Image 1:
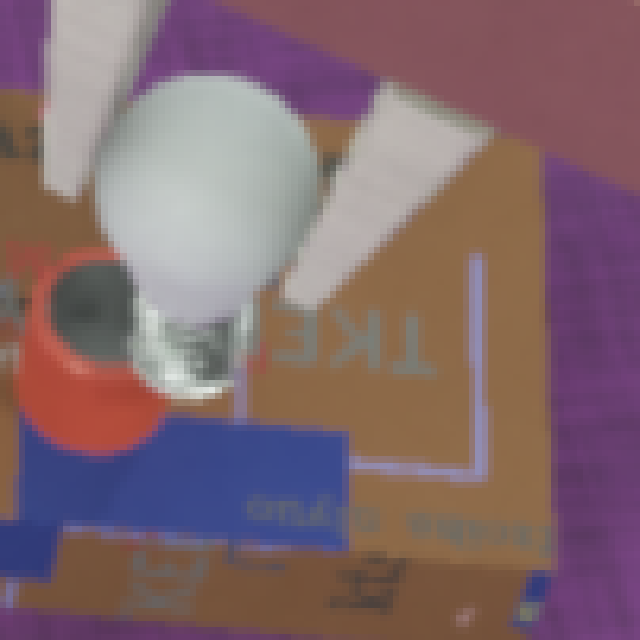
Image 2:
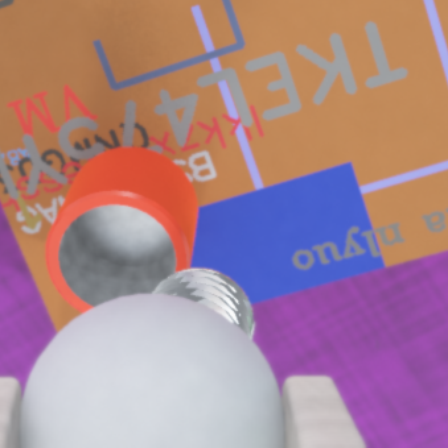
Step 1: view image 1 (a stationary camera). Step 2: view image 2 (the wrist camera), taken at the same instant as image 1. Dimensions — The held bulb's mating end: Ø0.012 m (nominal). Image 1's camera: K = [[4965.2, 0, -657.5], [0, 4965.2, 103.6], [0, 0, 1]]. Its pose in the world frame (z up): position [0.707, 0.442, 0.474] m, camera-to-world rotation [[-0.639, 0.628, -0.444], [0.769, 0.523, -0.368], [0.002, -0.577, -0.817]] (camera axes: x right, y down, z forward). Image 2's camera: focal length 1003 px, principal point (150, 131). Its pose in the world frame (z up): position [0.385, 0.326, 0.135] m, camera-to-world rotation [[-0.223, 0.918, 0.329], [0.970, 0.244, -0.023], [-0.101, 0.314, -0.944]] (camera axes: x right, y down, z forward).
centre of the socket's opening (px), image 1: (109, 311)
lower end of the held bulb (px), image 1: (185, 357)
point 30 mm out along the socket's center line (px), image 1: (147, 149)
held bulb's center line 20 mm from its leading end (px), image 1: (202, 225)
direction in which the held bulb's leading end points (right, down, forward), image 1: [0.04, 0.70, 0.71]
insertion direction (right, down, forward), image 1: [0.00, 0.58, 0.82]
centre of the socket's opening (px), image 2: (116, 259)
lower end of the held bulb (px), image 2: (201, 317)
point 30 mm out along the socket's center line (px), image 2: (69, 415)
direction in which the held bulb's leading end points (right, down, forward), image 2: [0.21, -0.18, 0.96]
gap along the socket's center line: 4.1 mm
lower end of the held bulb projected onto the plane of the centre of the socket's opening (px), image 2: (203, 299)
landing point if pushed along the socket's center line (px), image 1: (180, 379)

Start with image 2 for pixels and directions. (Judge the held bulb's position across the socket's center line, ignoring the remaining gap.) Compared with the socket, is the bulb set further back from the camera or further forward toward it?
Further back

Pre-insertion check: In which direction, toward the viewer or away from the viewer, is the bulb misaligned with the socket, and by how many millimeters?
Away from the viewer, 2.7 mm

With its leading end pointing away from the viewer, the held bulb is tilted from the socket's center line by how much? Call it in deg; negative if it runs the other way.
6

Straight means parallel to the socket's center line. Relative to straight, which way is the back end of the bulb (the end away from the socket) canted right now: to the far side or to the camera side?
Camera side

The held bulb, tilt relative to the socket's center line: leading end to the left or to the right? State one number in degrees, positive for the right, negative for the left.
8

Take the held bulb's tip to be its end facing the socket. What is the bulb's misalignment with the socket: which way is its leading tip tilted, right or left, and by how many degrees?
Right, 8 degrees

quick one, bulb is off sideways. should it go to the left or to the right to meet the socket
to the left

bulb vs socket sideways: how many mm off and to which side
10.4 mm, right
